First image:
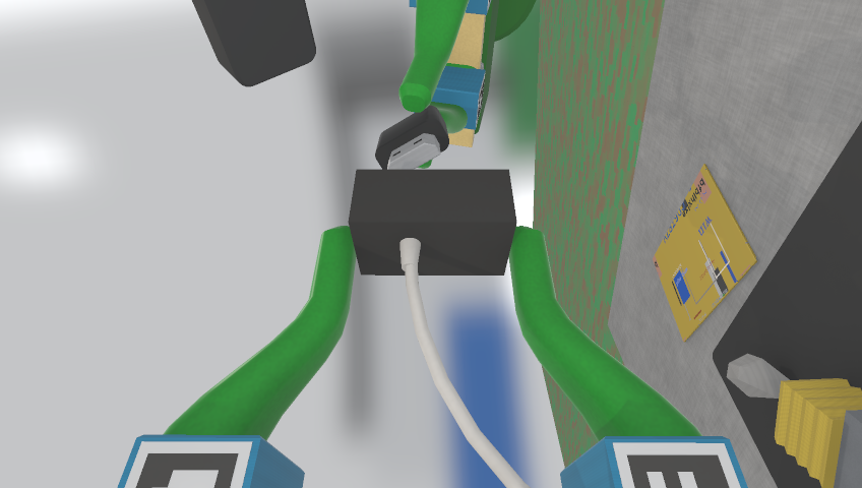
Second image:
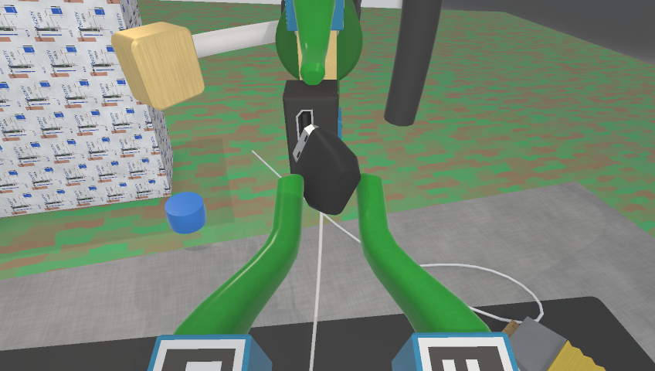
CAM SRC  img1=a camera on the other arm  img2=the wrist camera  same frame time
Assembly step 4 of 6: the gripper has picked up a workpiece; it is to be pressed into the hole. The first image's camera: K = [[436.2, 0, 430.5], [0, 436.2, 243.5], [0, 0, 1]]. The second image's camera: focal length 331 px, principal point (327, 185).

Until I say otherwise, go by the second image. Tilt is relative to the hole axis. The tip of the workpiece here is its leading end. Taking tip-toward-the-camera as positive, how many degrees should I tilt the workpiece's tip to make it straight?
5.2 degrees
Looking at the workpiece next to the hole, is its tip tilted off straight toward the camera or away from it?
Its tip is tilted off away from the camera.
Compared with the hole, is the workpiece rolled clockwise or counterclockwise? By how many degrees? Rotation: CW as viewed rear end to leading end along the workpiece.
Clockwise, 29.2°
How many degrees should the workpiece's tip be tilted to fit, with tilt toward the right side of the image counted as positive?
22.5°
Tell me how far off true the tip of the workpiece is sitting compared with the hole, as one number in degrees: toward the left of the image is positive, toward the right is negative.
22.5°
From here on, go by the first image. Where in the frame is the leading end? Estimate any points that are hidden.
(411, 160)
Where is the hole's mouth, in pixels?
(412, 189)
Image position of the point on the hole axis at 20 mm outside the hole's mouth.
(414, 133)
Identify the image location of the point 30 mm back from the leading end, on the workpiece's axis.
(412, 128)
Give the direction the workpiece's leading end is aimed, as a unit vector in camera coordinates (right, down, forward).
[0.03, 0.50, -0.87]
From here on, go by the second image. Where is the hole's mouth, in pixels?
(305, 129)
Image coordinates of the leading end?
(303, 142)
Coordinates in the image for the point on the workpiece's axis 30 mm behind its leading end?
(340, 193)
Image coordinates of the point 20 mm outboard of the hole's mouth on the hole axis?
(302, 161)
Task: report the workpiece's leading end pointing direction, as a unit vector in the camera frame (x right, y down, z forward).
[-0.39, -0.56, 0.73]
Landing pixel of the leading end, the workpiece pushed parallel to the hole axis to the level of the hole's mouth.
(305, 127)
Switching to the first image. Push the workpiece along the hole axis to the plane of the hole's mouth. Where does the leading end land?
(410, 189)
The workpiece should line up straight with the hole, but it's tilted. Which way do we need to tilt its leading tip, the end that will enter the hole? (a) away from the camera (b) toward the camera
a
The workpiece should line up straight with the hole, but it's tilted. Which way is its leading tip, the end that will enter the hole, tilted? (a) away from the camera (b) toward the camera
b
